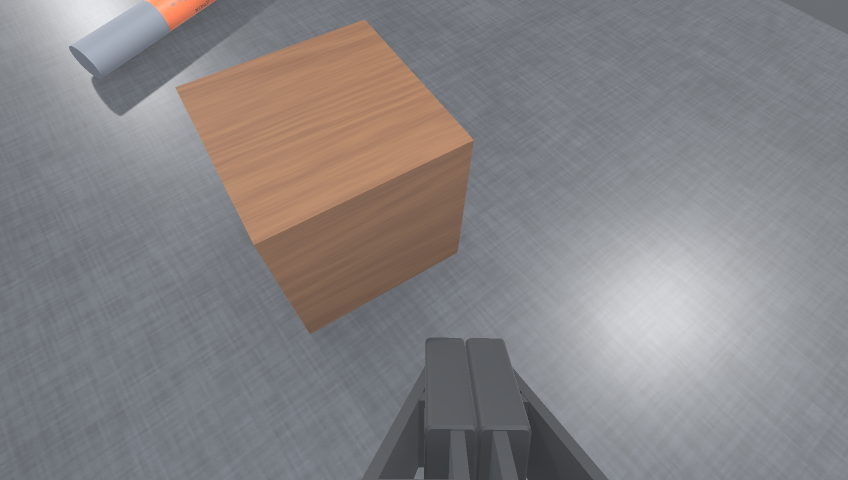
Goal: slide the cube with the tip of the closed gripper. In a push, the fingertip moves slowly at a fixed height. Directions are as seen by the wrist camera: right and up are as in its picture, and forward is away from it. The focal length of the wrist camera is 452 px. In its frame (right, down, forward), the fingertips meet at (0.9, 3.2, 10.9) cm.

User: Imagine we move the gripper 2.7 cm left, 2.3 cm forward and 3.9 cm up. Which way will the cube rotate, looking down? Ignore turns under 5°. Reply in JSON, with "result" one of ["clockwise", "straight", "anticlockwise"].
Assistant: {"result": "straight"}
